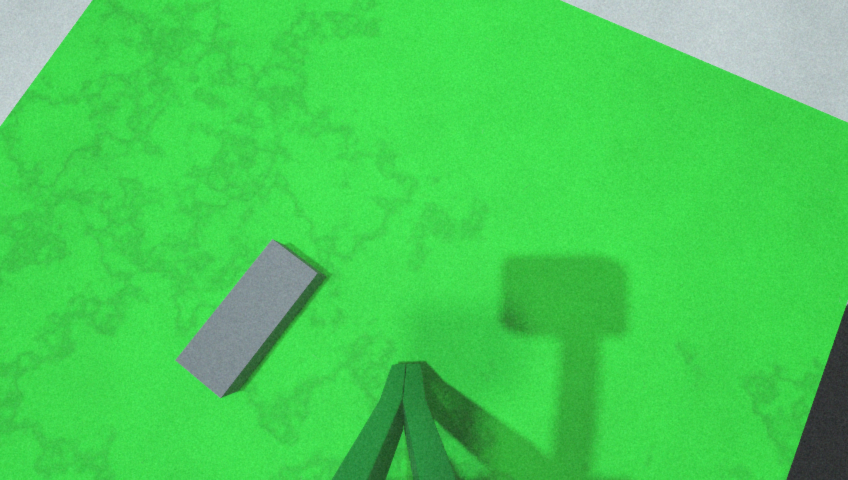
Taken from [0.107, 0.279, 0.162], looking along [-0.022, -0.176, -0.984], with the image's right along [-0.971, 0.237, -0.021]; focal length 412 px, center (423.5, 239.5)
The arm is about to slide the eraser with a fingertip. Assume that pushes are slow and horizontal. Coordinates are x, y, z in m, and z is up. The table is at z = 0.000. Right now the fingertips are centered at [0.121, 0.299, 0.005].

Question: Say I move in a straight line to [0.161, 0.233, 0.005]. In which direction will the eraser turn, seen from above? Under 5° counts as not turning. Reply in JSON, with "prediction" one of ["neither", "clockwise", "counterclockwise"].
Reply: {"prediction": "counterclockwise"}
